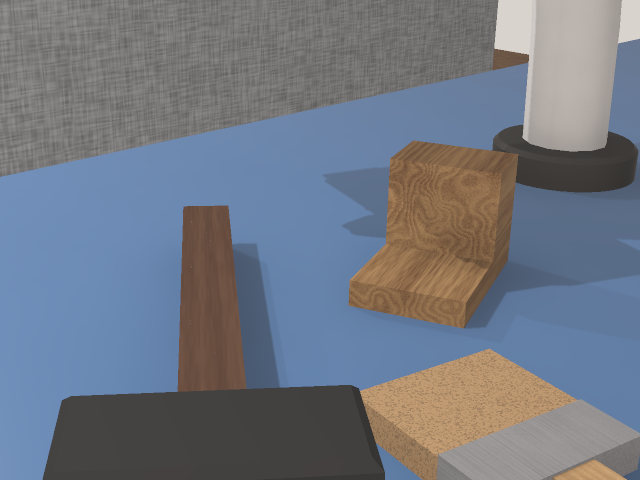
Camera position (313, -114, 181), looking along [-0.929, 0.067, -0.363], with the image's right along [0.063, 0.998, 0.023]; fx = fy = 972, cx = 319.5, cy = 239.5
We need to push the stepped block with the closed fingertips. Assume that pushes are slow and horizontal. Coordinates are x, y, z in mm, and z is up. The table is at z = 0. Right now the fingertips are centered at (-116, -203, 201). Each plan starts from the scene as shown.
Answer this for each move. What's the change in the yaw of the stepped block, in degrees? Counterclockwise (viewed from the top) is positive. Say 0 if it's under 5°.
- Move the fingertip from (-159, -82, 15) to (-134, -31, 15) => -12
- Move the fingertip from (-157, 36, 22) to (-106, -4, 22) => -35
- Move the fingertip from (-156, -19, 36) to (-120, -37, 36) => 40
